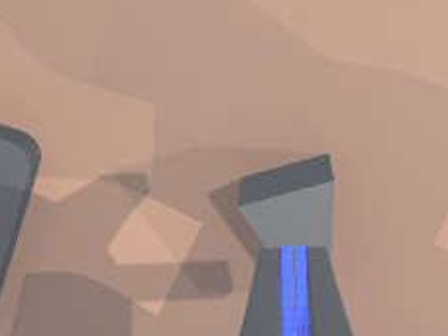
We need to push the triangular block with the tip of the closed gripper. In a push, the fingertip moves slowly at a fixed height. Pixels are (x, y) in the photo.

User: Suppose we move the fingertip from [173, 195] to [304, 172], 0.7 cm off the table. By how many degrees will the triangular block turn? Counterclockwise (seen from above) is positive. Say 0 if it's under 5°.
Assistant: -54
